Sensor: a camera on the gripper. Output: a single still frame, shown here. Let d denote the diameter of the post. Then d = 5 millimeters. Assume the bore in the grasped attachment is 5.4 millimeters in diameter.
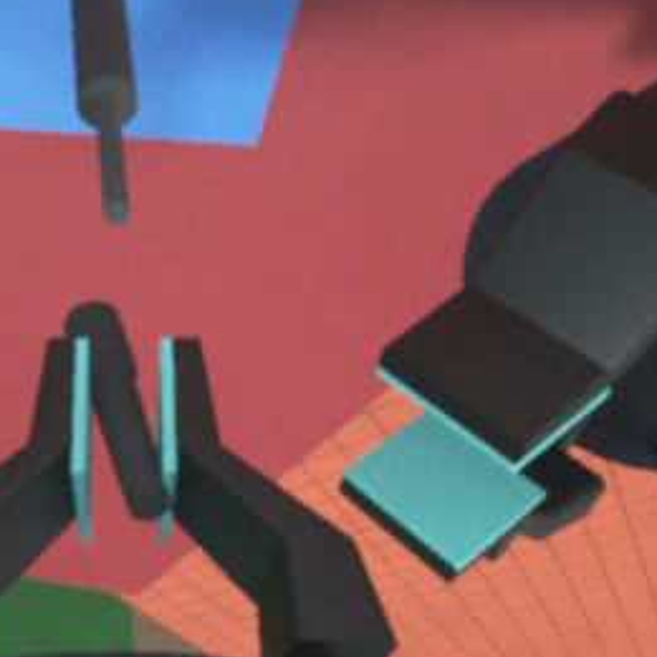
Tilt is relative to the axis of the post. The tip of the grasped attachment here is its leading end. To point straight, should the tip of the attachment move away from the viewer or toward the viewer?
toward
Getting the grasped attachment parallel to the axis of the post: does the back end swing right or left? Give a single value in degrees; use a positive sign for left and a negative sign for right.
9
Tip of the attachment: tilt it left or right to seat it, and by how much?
Right by 9°
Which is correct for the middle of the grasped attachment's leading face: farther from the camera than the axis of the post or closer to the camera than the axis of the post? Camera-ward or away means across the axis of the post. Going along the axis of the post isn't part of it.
Closer
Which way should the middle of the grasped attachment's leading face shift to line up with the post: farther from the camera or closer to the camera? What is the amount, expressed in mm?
Farther, 4.0 mm
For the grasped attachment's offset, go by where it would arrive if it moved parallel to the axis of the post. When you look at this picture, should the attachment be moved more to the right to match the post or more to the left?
right
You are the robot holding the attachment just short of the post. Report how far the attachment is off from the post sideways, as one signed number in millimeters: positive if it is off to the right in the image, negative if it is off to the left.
-5.7 mm
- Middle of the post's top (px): [116, 216]
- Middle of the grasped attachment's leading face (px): [91, 323]
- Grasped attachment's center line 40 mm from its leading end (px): [148, 501]
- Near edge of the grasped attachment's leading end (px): [88, 299]
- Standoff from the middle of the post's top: 29.6 mm
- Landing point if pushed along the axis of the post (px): [84, 201]
